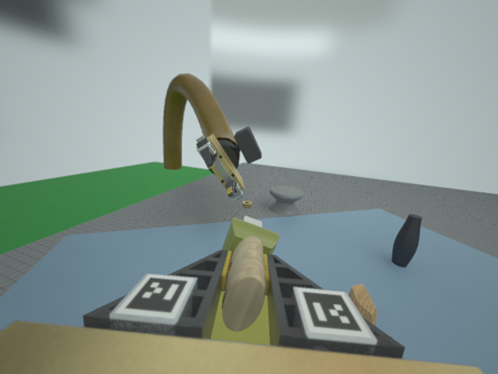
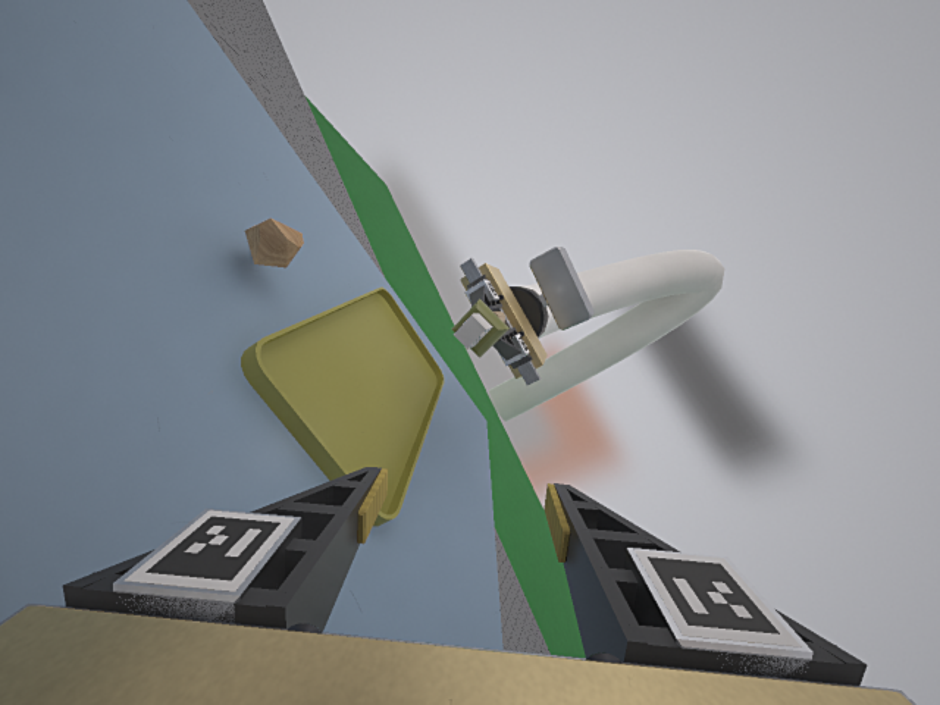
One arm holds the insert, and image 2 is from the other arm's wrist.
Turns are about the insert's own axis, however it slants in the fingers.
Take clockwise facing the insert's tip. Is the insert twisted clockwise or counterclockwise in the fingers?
Counterclockwise

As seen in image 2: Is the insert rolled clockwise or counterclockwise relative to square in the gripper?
Counterclockwise
